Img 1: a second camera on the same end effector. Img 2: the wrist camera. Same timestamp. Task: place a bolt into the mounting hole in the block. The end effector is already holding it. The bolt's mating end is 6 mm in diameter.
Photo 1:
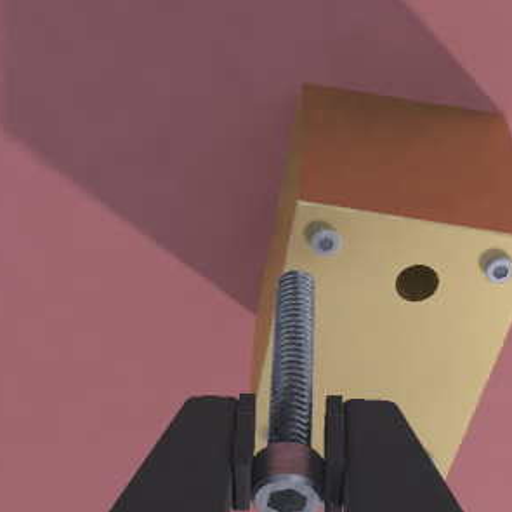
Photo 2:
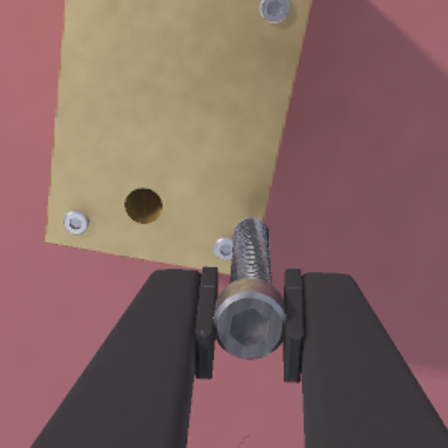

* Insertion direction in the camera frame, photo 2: [0.11, -0.50, 0.86]
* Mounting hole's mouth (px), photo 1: [416, 283]
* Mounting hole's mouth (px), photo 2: [143, 206]
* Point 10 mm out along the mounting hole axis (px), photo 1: [421, 319]
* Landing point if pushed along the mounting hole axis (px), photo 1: [296, 267]
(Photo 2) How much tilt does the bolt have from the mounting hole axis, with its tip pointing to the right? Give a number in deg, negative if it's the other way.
0.9
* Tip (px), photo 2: [251, 233]
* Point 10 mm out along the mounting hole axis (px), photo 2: [136, 228]
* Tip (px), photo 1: [295, 284]
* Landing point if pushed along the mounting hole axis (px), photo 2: [251, 222]
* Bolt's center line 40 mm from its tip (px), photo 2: [249, 320]
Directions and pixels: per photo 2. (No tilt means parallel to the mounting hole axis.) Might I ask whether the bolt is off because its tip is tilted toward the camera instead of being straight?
No
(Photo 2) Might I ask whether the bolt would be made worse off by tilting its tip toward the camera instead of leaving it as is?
No
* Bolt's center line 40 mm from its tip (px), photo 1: [287, 485]
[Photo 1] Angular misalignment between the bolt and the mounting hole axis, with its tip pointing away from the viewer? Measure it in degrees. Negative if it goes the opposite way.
-6.7
